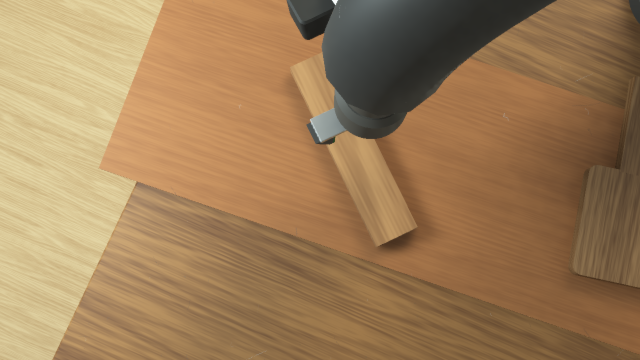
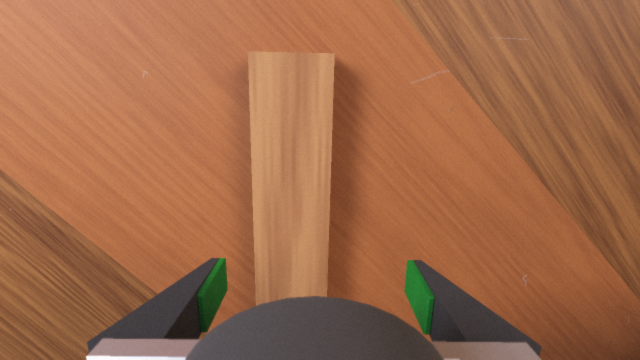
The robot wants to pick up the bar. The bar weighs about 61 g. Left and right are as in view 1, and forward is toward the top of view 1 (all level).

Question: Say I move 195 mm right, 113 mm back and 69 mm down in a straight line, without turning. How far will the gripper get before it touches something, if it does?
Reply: About 189 mm
